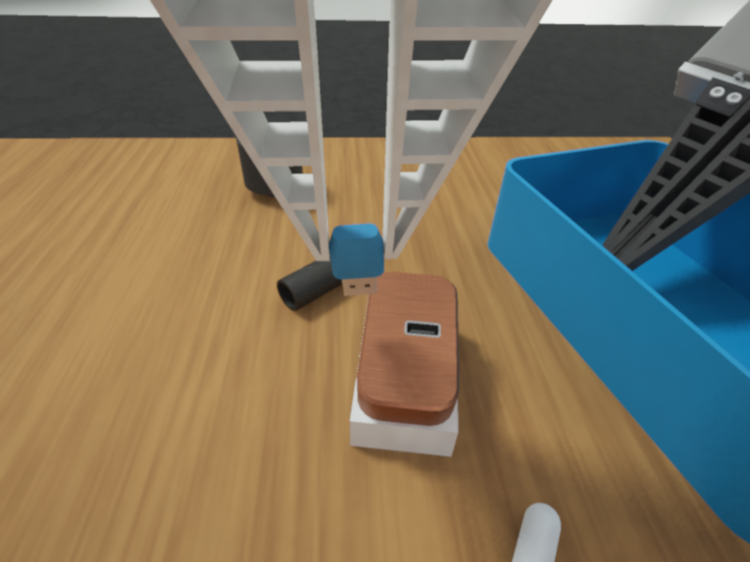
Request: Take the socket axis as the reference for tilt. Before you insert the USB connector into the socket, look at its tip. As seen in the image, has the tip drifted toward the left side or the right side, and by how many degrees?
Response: The right side, 1.9 degrees
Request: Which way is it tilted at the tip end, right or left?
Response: right
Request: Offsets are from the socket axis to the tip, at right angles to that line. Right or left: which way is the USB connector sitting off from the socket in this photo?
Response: left
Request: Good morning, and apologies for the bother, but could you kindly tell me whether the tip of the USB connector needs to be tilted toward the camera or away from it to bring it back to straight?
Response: Toward
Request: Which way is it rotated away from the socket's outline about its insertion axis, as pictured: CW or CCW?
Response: CCW
